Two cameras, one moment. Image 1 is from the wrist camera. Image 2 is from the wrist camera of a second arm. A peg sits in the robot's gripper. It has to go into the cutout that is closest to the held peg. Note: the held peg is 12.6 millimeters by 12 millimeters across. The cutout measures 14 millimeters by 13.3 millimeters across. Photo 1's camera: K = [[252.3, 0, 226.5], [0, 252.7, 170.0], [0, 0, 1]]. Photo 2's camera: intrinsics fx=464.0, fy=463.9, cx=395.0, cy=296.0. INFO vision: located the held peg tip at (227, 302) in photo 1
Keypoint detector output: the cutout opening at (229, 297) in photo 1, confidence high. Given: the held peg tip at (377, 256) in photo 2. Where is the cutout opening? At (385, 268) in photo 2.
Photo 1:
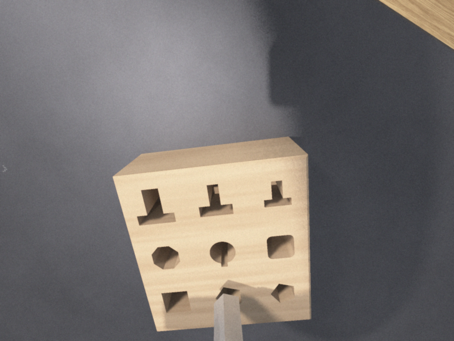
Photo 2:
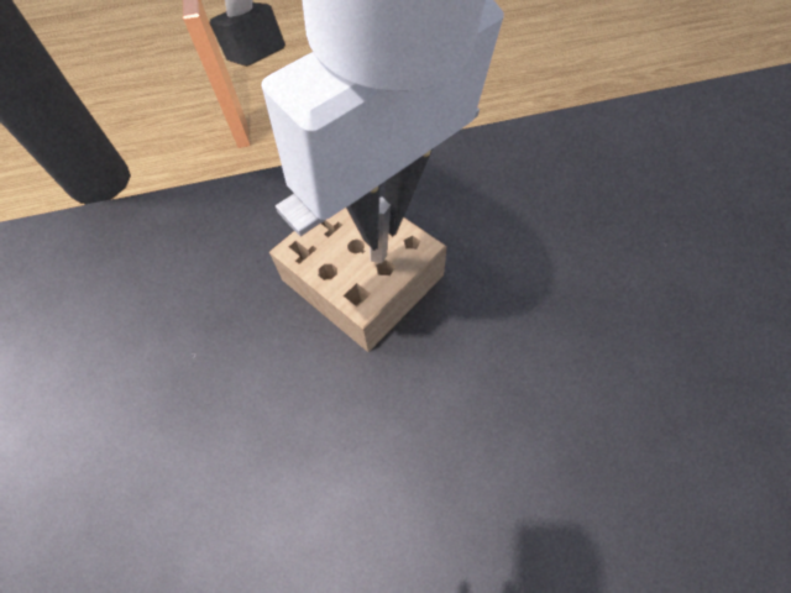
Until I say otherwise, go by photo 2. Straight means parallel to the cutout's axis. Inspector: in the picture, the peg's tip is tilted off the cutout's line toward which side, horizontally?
Left
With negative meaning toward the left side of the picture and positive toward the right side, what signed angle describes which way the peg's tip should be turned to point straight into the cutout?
+4.6°
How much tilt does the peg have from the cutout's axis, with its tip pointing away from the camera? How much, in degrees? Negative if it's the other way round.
+1.0
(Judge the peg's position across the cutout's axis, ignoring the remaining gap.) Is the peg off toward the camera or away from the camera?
away from the camera
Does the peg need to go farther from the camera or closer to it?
Closer to the camera, by 4.4 mm.
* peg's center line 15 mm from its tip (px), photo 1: (229, 332)
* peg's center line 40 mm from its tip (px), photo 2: (378, 219)
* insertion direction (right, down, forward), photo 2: [0.03, 0.49, 0.87]
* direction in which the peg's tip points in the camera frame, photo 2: [-0.05, 0.48, 0.88]
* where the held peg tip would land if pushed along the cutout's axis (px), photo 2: (378, 263)
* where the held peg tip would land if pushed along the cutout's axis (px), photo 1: (227, 288)
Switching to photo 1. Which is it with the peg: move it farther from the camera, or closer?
Move it farther from the camera, 6.1 mm.
